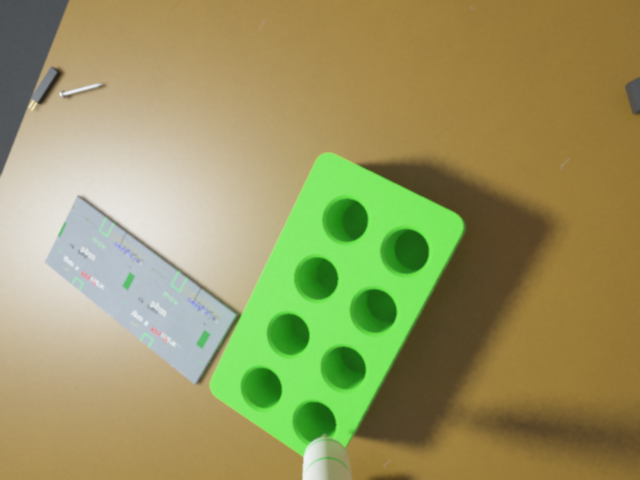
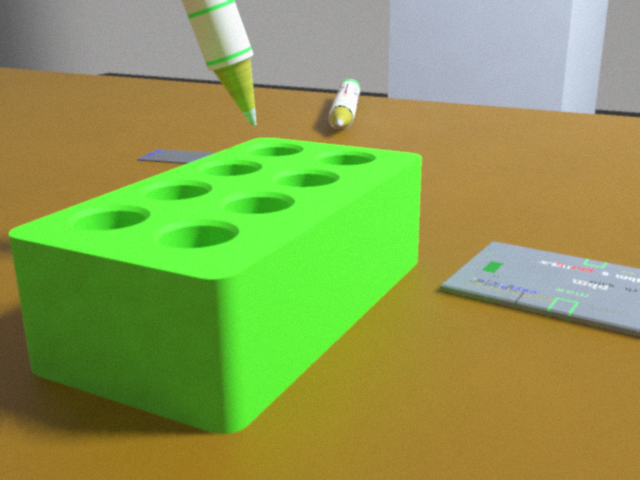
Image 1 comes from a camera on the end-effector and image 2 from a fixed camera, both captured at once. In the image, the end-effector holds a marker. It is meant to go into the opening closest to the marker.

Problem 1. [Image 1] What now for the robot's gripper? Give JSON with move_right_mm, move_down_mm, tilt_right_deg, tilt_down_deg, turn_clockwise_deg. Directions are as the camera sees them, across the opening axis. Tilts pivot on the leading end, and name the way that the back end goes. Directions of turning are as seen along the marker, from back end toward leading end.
{"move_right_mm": -7.4, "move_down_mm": -1.4, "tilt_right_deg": -18, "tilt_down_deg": 2, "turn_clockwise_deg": 0}
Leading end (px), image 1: [325, 436]
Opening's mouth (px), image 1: [315, 423]
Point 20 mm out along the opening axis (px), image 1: [300, 440]
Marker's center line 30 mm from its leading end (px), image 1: [326, 465]
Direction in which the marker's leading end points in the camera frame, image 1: [0.00, 0.00, 1.00]
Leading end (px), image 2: [254, 125]
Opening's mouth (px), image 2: [274, 149]
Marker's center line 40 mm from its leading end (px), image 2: [214, 19]
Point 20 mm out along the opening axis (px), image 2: [272, 95]
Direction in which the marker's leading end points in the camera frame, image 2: [0.32, 0.88, 0.35]
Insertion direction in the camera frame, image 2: [0.01, 0.94, 0.35]
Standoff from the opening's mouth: 9.0 mm
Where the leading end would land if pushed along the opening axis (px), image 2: [255, 148]
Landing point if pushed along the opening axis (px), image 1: [330, 428]
